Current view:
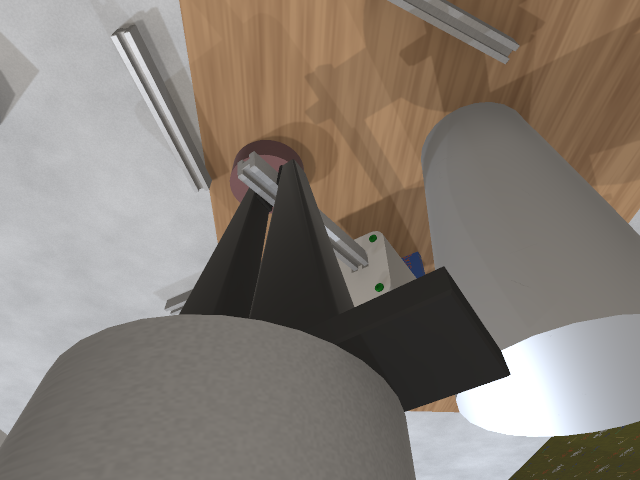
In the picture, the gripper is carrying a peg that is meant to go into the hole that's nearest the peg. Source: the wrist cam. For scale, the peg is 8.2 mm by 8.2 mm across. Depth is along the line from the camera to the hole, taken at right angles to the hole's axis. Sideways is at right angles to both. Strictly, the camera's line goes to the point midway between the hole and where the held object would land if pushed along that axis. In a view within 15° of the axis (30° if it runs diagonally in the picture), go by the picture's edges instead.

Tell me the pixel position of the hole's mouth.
[359, 262]
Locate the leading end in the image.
[360, 260]
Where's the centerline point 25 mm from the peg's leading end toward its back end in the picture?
[331, 236]
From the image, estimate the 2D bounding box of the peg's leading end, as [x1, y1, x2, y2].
[351, 250, 368, 271]
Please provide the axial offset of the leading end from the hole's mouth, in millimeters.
1.8
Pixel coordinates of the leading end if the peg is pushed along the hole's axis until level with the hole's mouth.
[361, 263]
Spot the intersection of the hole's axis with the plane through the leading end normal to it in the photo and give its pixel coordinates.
[357, 260]
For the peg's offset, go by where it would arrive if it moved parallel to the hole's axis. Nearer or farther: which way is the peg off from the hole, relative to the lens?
Nearer
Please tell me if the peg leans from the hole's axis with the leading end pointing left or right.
Right
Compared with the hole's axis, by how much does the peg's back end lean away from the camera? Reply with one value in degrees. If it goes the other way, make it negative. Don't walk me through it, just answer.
-7
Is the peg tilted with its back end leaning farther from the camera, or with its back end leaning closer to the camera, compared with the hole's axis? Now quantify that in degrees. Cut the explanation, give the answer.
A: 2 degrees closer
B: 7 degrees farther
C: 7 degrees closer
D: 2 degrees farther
C
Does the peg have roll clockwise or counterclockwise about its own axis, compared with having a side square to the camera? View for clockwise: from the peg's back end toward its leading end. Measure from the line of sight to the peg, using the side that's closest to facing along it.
Clockwise
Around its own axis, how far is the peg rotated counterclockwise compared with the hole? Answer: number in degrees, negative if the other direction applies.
+4
